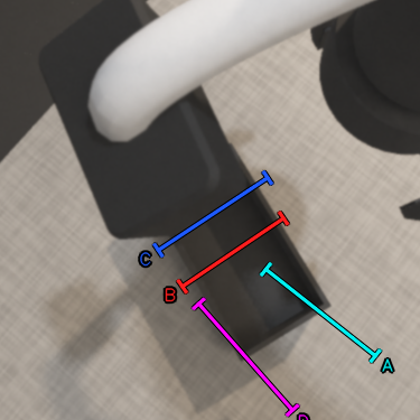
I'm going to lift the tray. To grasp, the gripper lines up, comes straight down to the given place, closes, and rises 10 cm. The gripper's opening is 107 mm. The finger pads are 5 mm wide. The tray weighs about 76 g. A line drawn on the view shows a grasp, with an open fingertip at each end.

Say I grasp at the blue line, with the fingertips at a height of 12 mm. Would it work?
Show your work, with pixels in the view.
Open fingertips: (158, 250) and (267, 177)
Way in: clear.
The fingers overlap it by 20 mm from their tips.
Width at the pads: 78 mm
Once gripped, the pads press on it head-on.
Weight: about 76 g
Center of mass: (235, 250), 35 mm horizontally from the middle of where it's gripped
The pads can hold that.
Answer: Yes.
